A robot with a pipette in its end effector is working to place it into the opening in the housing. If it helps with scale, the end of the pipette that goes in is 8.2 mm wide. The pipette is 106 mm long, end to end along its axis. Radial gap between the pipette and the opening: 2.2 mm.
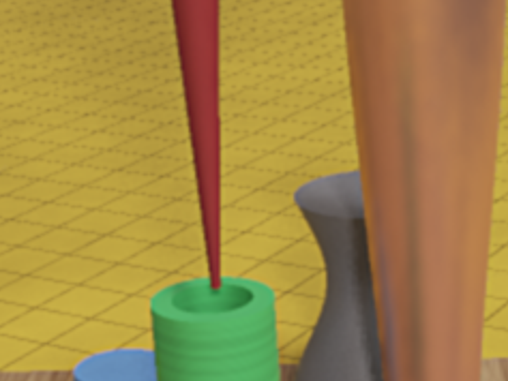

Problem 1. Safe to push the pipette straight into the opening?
Yes. It's lined up and straight, so push it straight in.

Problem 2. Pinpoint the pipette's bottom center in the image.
(216, 287)

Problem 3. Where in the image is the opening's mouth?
(212, 298)

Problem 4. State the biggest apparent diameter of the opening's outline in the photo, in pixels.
83 px

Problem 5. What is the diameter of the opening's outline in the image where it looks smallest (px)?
30 px

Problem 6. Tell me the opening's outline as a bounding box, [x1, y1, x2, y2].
[171, 283, 253, 313]

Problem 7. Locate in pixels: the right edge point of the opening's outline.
(253, 295)

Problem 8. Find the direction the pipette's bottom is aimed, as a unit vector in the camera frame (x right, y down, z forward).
[0.06, 0.93, 0.36]

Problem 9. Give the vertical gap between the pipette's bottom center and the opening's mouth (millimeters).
1.6 mm

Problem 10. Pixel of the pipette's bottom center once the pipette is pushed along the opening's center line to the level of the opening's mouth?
(216, 296)
